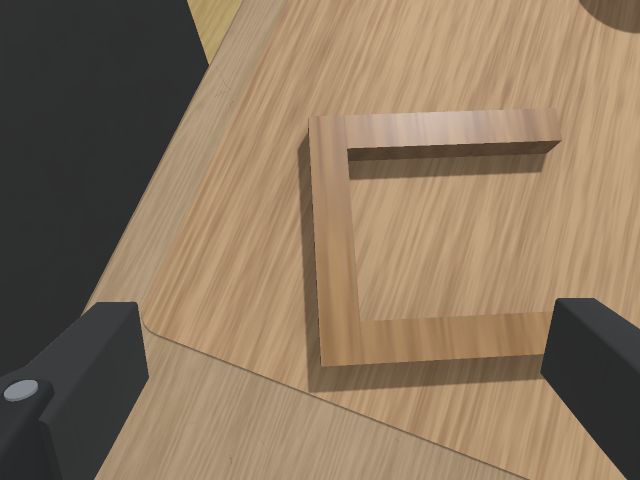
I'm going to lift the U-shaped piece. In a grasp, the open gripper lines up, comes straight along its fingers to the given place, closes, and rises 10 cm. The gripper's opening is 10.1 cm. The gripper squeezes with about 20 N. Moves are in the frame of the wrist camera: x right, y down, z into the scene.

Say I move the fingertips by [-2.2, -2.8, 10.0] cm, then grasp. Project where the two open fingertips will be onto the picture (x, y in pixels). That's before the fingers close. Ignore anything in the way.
[183, 233] and [394, 232]

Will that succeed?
Yes.

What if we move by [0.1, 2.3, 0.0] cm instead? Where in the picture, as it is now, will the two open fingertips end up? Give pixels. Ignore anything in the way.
[147, 435] and [551, 428]

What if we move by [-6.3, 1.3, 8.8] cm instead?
[83, 325] and [308, 322]

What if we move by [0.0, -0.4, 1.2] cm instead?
[160, 316] and [526, 313]

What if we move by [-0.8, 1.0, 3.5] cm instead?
[162, 347] and [468, 343]

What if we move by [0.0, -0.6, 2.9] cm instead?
[180, 302] and [500, 300]

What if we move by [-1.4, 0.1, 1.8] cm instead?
[121, 331] and [469, 327]

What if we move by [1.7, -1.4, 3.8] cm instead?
[239, 274] and [537, 272]
